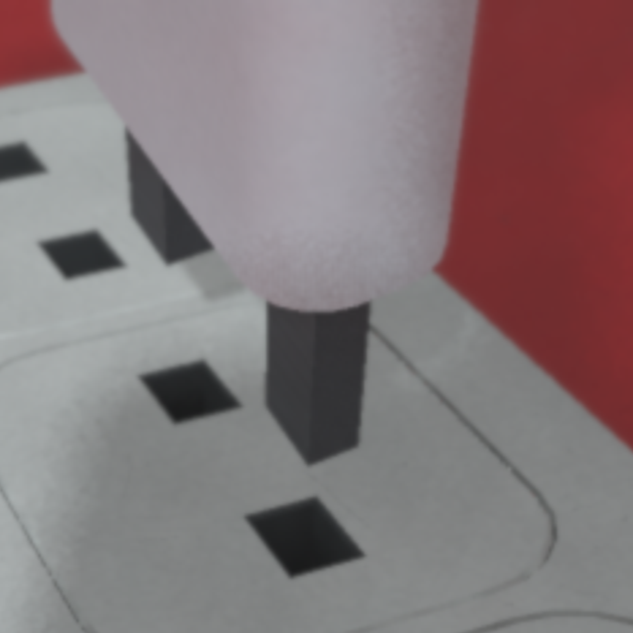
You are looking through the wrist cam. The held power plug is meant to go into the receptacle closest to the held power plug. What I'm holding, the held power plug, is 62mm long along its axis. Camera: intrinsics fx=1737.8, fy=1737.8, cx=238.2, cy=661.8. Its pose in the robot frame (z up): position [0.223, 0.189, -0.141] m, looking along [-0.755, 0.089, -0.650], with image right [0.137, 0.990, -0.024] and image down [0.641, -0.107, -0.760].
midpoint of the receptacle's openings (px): [243, 459]
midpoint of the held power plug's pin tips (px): [238, 329]
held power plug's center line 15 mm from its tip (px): [238, 166]
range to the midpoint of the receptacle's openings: 13.5 cm
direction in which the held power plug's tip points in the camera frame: [0.00, 0.56, 0.83]
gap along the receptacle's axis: 11 mm
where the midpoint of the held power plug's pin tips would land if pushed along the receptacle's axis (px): [242, 459]
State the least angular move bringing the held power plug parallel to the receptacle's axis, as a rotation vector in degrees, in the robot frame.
[-1, -15, 0]
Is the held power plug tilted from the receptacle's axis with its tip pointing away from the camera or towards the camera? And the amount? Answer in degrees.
15.4 degrees away
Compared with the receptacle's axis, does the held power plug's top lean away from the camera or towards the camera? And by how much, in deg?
15.4 degrees towards
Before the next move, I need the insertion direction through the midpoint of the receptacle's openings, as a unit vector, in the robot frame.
[0.00, 0.00, -1.00]
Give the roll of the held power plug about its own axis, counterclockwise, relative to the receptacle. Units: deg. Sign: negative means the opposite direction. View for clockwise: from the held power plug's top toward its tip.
3.7
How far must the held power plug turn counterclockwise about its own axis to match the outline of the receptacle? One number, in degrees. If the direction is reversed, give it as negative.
-3.7
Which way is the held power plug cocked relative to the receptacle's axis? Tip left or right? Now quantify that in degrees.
1.1 degrees left
